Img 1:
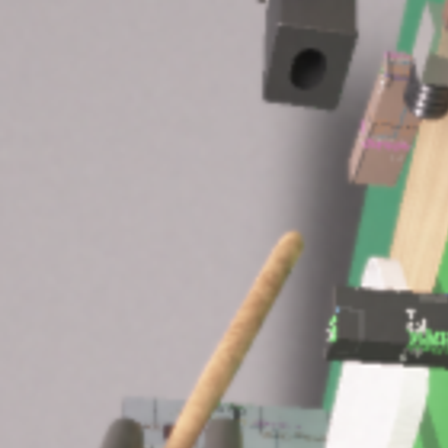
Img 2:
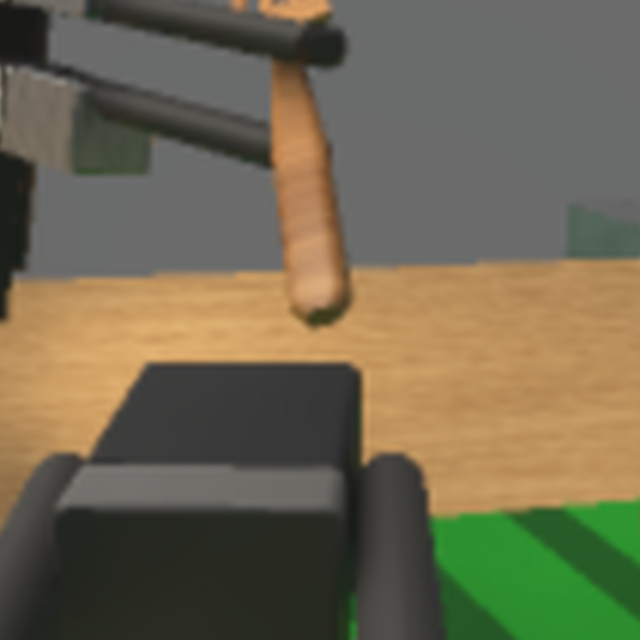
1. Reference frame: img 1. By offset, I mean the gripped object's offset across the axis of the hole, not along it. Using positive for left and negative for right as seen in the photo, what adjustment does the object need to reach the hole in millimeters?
-3 mm
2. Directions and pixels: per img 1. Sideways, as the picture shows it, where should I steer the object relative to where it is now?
Further right
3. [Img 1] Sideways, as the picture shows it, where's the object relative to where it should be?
Too far left
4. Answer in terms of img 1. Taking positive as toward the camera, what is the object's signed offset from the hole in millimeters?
-4 mm
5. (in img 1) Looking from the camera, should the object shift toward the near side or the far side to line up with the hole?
Near side
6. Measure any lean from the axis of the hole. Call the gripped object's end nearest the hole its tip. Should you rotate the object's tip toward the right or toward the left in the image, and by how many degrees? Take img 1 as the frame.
Toward the left, 18°
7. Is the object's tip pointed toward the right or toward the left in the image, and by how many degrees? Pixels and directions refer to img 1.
Toward the right, 18°
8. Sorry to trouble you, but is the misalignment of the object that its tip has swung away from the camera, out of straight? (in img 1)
Yes
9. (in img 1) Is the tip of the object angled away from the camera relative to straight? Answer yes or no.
yes
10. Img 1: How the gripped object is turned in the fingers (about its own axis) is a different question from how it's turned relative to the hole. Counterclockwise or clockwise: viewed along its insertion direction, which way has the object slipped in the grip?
It has slipped clockwise in the grip.
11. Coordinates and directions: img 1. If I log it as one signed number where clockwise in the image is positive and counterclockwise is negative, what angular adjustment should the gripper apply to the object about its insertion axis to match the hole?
-17°
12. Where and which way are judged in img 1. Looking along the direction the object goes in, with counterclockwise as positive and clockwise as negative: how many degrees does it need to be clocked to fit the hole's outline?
17°
